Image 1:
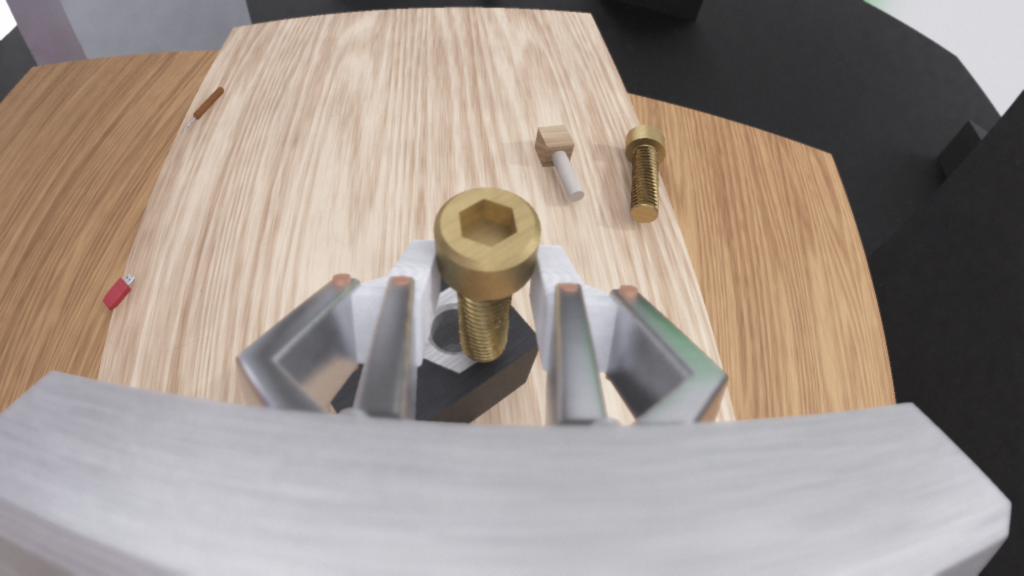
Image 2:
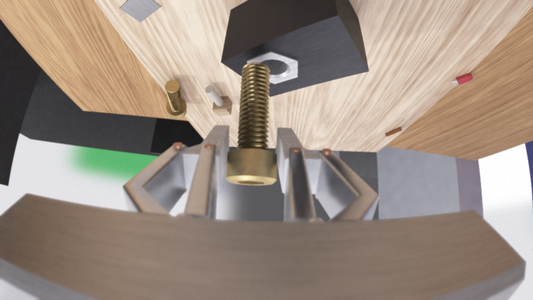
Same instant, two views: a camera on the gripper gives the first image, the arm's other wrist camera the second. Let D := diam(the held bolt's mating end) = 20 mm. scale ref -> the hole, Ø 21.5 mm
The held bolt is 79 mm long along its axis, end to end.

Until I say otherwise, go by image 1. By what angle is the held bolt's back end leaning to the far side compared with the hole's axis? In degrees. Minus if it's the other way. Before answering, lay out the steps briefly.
If it were straight, the held bolt would be seen about 23° from end-on
It's seen about 25° from end-on
Its back end leans 25 - 23 = 2° to the far side, so its tip points to the near side
Final answer: 2

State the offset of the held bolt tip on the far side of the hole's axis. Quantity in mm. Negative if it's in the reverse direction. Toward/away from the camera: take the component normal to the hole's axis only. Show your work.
Image 1: tip at (482, 341), hole at (454, 328)
Image 2: tip at (256, 69), hole at (273, 69)
Let g be the gap along the axis, d the offset away from image 1's camera, and s the offset to the right in image 1
s ≈ 12.6 mm
In image 1 it looks -5.9 mm out along the axis: 0.42 g + 0.91 d - 0.06 s = -5.9
In image 2 it looks 0.4 mm out along the axis: 0.82 g + 0.57 d - 0.03 s = 0.4
Solving: g = 7.2 mm, d = -9.0 mm
Final answer: -9.0
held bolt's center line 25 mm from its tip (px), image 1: (483, 313)
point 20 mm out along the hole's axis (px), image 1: (454, 307)
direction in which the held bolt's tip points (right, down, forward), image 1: [-0.06, 0.53, 0.85]
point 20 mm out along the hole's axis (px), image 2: (272, 92)
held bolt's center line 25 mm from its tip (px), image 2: (254, 101)
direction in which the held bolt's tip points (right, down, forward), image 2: [0.03, -0.97, 0.25]
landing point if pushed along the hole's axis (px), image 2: (256, 61)
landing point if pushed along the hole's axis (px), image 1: (482, 348)

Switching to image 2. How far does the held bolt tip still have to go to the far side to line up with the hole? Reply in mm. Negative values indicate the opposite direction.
9.2

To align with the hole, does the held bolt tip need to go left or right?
right

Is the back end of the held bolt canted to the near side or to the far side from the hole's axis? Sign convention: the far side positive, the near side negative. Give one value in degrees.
2

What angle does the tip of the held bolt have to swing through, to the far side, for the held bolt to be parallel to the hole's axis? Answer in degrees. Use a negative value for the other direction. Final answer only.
2
